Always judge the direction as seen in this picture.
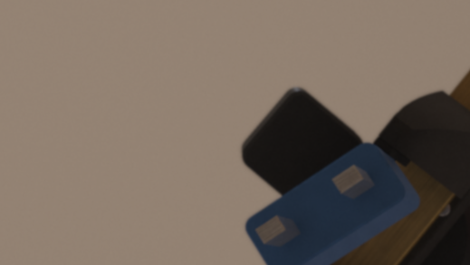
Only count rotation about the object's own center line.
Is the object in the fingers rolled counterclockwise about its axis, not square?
No
